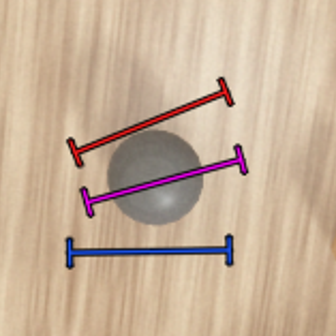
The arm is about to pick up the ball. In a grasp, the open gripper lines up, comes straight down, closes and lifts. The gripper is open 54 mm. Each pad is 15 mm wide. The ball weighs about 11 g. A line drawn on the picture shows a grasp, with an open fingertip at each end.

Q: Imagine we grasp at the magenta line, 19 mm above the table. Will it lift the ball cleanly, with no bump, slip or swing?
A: Yes
